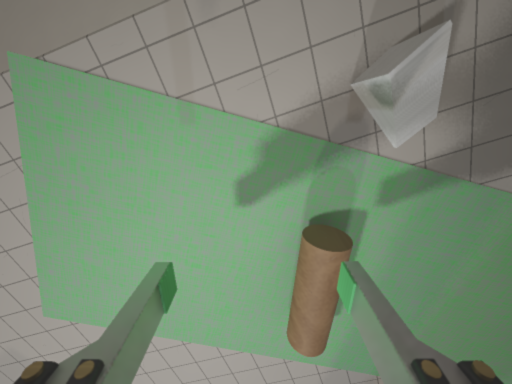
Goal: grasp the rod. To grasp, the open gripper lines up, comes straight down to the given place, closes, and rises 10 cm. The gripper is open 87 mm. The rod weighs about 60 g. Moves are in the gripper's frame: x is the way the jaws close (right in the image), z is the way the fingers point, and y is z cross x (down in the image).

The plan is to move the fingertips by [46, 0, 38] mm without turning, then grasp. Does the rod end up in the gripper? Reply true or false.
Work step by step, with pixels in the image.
Open fingertips: [260, 235] and [385, 235]
Their height above the table: 21 mm
Way in: clear.
The fingers overlap it by 15 mm from their tips.
Width at the pads: 33 mm
Once gripped, the pads press on it about 15° from head-on.
Weight: about 60 g
Center of mass: [315, 291], 50 mm horizontally from the middle of where it's gripped
The pads can hold that.
Answer: true
